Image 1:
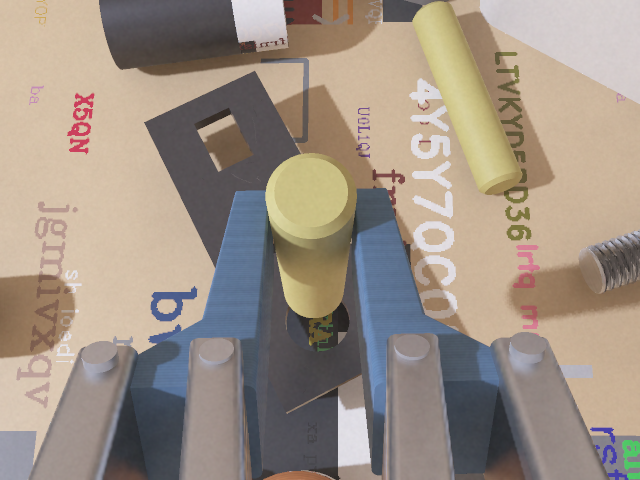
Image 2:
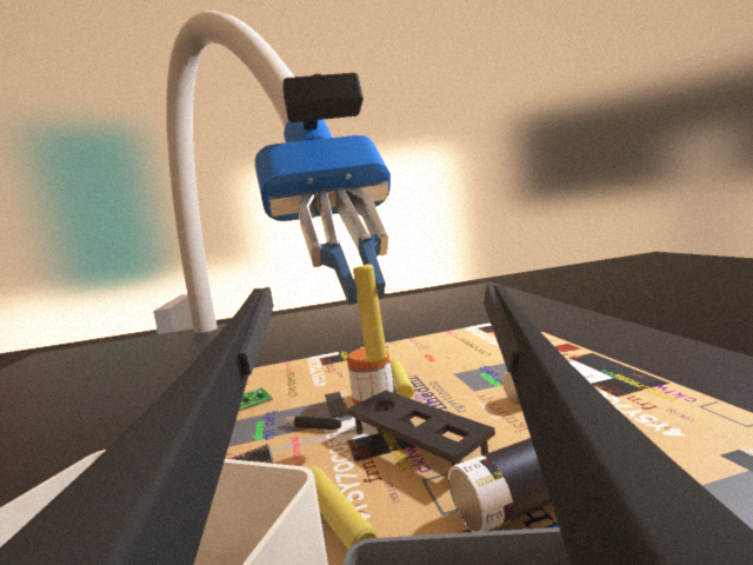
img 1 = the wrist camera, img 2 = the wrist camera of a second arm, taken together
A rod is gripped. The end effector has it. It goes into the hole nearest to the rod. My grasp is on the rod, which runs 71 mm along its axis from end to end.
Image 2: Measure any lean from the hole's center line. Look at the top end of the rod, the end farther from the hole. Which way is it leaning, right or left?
Left

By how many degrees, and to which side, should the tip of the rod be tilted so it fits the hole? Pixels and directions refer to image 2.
2° to the left
